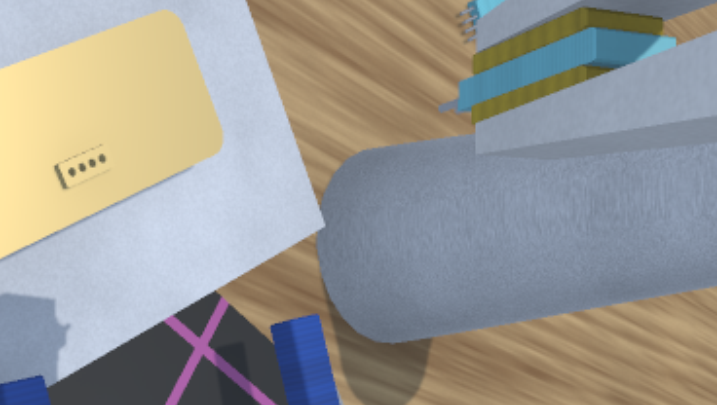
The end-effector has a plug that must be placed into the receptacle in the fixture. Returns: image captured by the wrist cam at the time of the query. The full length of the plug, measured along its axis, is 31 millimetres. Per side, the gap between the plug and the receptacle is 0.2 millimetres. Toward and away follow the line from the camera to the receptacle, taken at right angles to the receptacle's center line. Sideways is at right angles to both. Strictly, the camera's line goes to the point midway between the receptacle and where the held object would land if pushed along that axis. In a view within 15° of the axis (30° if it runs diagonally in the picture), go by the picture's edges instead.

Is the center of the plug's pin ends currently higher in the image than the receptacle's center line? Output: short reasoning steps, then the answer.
Tip at (465, 111), receptacle at (87, 165)
Gap along the axis ≈ 88.2 mm
Pushed straight in, it lands at (104, 207)
Its miss has a component of 45.4 px down in the image
Scale that way ≈ 5.32 px/mm
Offset = 45.4 / 5.32 = 8.5 mm
Answer: No
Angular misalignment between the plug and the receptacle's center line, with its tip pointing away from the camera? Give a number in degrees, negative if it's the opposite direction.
17
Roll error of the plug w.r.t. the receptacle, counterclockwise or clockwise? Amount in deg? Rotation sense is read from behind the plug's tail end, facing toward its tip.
Clockwise, 26°
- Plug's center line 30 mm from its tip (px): (627, 51)
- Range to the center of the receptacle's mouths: 21.9 cm
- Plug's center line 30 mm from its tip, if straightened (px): (682, 53)
